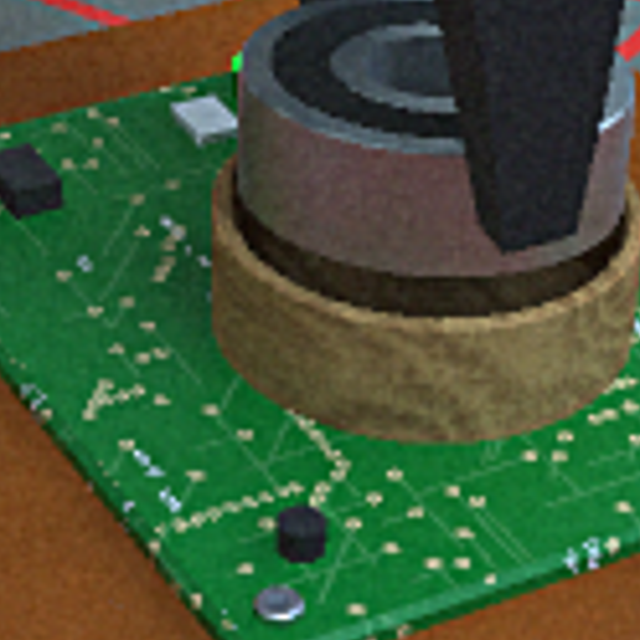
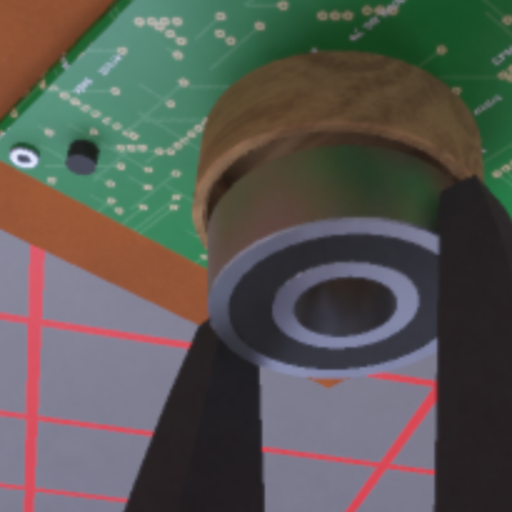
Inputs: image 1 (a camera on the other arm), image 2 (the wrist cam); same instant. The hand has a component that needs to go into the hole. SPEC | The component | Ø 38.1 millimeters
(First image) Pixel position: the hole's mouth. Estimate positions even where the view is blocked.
(429, 203)

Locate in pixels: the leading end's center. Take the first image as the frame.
(430, 185)

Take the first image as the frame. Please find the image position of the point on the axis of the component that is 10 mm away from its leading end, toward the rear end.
(437, 92)

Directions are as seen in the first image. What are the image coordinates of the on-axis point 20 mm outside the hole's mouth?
(441, 22)

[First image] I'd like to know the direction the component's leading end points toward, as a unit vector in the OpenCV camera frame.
[-0.07, 0.81, 0.59]

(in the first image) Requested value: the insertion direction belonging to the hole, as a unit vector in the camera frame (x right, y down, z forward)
[-0.07, 0.74, 0.67]

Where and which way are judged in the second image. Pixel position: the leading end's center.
(338, 237)

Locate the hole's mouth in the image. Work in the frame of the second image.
(339, 226)

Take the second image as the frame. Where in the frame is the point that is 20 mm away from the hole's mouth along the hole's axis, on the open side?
(335, 341)

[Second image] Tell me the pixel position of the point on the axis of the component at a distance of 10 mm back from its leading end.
(344, 292)

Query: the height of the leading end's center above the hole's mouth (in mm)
2.0 mm

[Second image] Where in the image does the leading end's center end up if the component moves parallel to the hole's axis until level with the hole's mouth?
(339, 226)

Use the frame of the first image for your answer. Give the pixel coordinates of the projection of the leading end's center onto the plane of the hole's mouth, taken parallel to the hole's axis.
(429, 203)

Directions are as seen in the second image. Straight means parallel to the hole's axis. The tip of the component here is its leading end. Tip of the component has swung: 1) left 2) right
1

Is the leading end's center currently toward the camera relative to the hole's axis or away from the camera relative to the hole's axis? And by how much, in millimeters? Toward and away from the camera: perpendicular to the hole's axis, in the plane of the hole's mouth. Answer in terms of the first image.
0.0 mm
